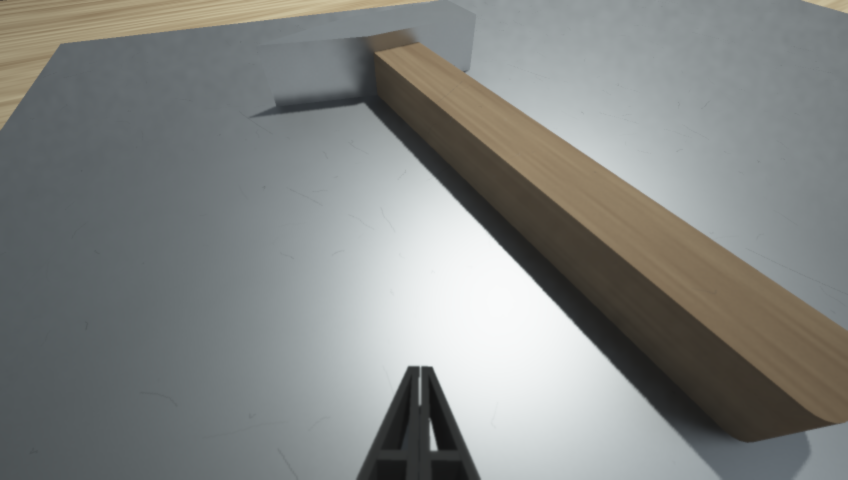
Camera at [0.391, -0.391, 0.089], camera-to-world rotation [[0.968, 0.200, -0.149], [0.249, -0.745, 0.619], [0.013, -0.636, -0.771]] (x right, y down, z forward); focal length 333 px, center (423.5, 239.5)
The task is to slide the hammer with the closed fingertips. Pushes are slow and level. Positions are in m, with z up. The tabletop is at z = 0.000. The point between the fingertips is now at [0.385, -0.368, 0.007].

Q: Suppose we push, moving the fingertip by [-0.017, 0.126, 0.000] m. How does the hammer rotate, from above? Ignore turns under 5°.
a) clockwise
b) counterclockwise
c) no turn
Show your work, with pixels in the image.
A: The push goes from [420, 382] to [452, 106].
In the image, it goes mostly up.
The center of mass is at [400, 58]. Projected to the push's height, it's at [400, 71].
The push's line passes right of the center of mass.
Pushing up, right of the center of mass, turns it counterclockwise.
Answer: b
